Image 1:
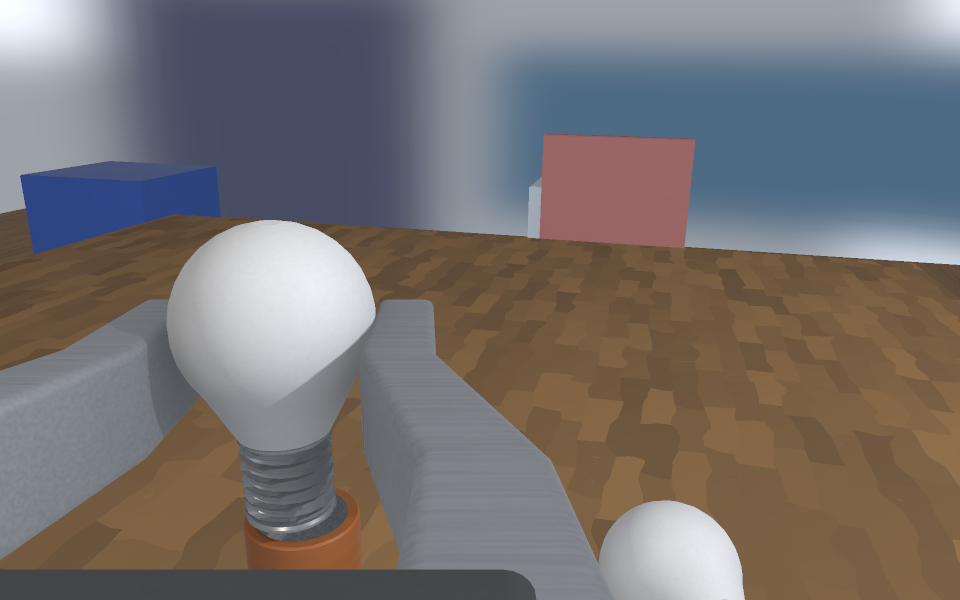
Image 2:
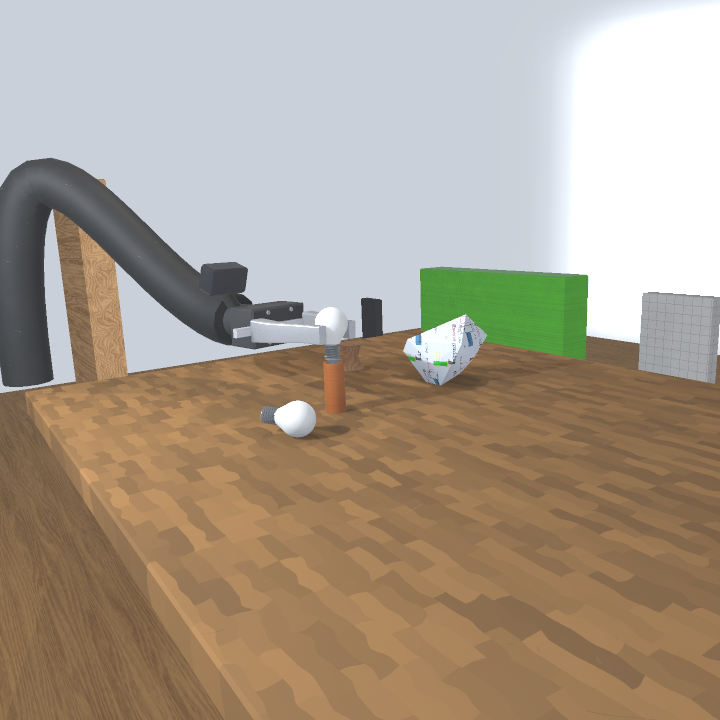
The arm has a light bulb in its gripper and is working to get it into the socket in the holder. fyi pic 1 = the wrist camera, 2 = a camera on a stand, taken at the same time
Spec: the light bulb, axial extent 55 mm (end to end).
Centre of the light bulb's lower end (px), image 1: x=291, y=509
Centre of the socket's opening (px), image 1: x=302, y=513
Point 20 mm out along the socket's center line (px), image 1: x=296, y=420
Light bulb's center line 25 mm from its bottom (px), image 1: x=281, y=387
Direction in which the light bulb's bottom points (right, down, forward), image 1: [0.00, 0.95, 0.30]
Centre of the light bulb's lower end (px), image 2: x=332, y=358
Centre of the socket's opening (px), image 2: x=333, y=361
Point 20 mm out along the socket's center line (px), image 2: x=332, y=343
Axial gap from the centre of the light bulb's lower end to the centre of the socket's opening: 2.7 mm
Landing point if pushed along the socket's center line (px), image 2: x=332, y=361
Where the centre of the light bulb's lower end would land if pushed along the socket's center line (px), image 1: x=292, y=521

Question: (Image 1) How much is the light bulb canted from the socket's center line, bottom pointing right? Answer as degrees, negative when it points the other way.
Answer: 1

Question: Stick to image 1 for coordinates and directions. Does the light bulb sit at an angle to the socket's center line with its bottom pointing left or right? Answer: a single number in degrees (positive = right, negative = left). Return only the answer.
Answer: 1

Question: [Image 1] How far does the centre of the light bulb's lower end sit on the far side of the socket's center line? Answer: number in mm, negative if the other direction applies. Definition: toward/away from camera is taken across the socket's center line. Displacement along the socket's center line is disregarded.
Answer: -2.2
